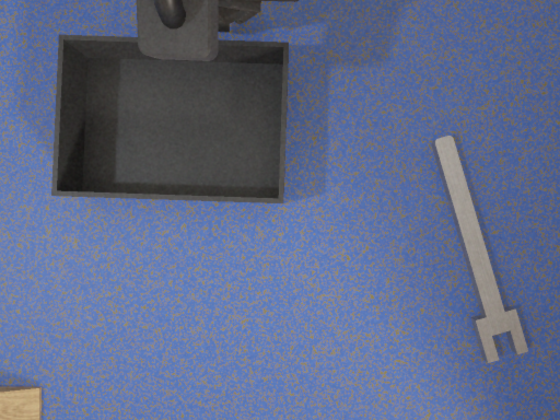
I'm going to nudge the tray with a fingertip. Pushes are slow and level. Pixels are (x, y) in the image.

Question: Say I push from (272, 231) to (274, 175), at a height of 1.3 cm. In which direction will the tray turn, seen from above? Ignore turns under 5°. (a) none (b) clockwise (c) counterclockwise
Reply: c
